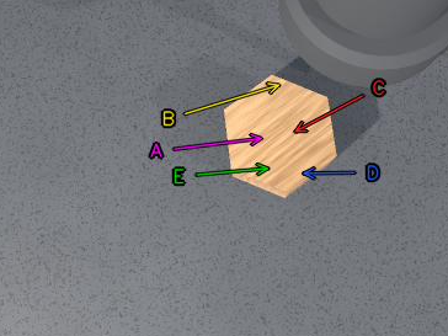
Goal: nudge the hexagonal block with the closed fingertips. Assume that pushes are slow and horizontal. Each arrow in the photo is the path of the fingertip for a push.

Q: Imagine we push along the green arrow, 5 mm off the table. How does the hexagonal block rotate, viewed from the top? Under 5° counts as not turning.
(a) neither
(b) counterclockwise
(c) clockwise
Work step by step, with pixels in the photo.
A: The push goes from (196, 174) to (267, 168).
In the photo, it goes mostly right.
The center of mass is at (278, 138).
The push's line passes below the center of mass.
Pushing right, below the center of mass, turns it counterclockwise.
Answer: b
